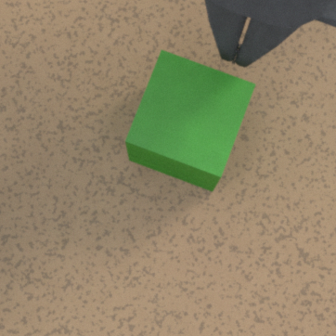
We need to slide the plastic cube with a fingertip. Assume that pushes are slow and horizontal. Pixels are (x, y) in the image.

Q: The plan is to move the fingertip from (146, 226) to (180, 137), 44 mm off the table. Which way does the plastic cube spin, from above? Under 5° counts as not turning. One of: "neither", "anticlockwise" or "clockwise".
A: neither
